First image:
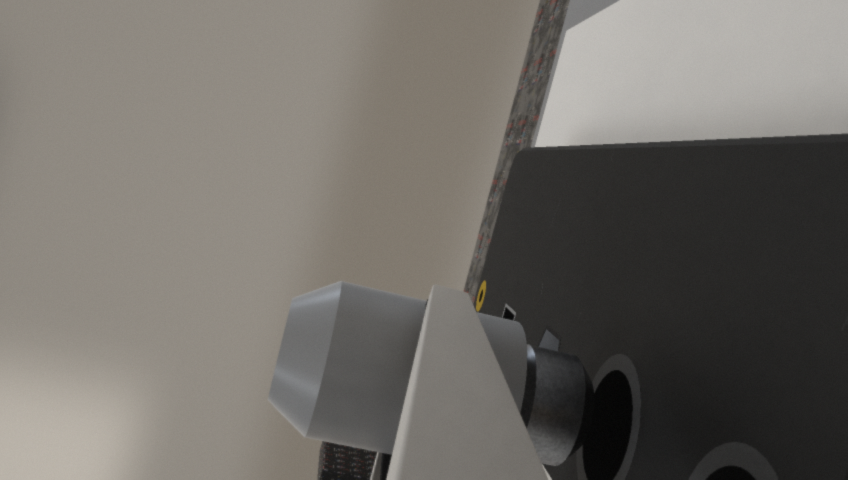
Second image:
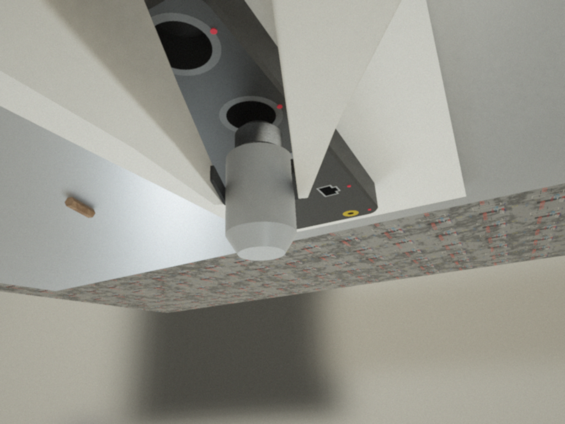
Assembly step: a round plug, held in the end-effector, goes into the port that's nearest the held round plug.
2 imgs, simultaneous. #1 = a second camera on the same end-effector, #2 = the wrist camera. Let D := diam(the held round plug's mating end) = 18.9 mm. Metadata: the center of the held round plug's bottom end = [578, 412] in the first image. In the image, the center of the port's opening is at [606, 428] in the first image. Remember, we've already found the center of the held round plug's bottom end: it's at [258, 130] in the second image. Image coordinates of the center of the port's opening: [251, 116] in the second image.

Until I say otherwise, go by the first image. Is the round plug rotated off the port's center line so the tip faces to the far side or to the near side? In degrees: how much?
far side, 1°
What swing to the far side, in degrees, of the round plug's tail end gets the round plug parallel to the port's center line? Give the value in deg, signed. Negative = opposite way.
1
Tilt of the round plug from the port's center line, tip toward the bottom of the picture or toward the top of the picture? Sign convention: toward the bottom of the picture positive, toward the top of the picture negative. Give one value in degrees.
-1
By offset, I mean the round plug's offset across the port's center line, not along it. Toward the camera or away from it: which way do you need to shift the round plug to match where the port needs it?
Toward
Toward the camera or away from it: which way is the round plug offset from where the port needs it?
Away
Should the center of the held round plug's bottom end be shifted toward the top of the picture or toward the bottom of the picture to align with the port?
down
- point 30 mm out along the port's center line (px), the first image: [430, 388]
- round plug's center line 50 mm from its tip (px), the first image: [288, 350]
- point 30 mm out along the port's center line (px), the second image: [252, 185]
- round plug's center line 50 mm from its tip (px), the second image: [261, 250]
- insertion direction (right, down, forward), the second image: [-0.05, -0.93, 0.37]
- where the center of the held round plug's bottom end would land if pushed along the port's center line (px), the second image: [258, 123]
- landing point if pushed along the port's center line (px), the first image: [596, 416]
